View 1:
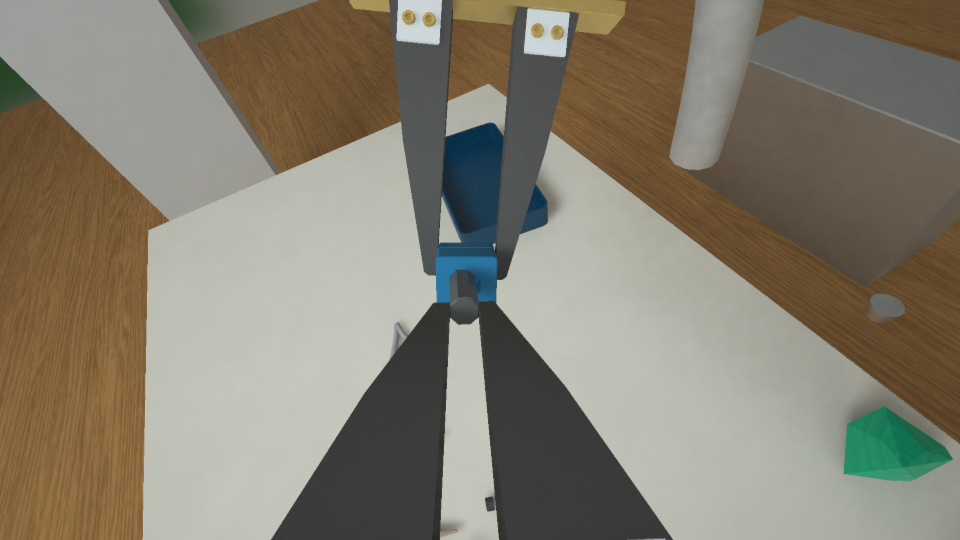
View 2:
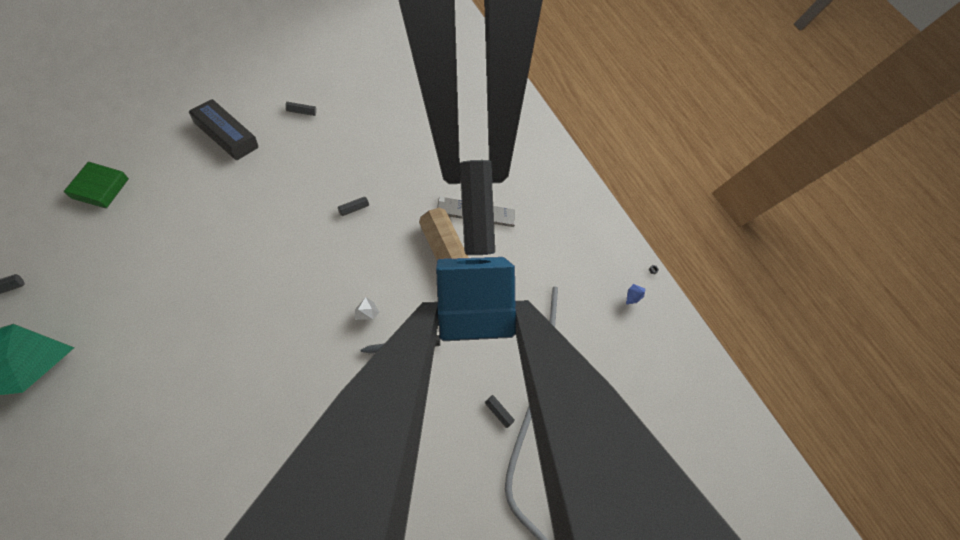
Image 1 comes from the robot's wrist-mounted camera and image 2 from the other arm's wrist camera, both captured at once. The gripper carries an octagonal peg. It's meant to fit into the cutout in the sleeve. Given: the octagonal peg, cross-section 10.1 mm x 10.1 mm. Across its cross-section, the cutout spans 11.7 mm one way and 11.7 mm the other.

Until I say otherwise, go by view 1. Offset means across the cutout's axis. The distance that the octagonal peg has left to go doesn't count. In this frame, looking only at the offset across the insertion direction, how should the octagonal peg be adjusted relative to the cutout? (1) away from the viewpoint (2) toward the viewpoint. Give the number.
1
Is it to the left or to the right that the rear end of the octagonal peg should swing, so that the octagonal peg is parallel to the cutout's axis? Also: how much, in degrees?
left, 1.4 degrees
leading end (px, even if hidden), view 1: x=461, y=280
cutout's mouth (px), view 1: x=466, y=286
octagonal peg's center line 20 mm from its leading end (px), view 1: x=463, y=300
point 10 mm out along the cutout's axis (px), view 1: x=466, y=295
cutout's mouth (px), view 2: x=473, y=261
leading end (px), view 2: x=479, y=253
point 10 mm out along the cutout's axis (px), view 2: x=472, y=232
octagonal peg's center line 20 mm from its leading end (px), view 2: x=476, y=193
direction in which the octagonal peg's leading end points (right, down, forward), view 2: [0.05, 0.99, 0.15]
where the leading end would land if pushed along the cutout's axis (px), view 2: x=480, y=263
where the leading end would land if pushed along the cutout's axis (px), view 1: x=461, y=278
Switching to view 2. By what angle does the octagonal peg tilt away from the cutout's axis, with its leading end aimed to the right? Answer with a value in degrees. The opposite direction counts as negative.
1.4
